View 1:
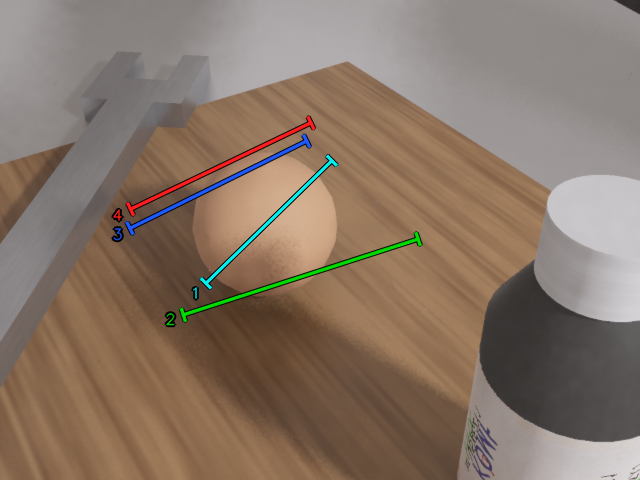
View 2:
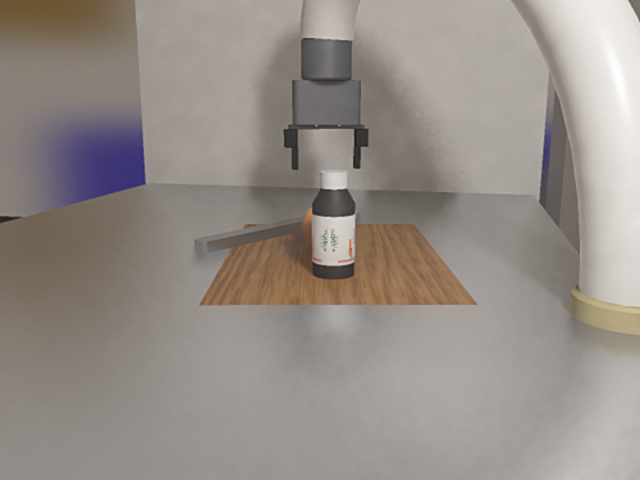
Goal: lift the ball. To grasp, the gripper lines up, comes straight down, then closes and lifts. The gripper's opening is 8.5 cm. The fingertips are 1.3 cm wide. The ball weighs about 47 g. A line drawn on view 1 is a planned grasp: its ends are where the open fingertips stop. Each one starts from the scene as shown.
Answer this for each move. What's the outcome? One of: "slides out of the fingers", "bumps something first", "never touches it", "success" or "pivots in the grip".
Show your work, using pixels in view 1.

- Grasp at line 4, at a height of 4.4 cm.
Open fingertips: [130, 209] and [310, 122]
Way in: clear.
The fingers overlap it by 0.5 cm from their tips.
They meet a corner or a slope.
That's too steep for friction to hold.
Answer: slides out of the fingers

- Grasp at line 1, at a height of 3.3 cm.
Open fingertips: [205, 283] and [331, 160]
Way in: clear.
The fingers overlap it by 2.0 cm from their tips.
Width at the pads: 5.0 cm
Once gripped, the pads press on it about 10° from head-on.
Weight: about 47 g
Center of mass: [265, 224], 0.5 cm horizontally from the middle of where it's gripped
The pads can hold that.
Answer: success
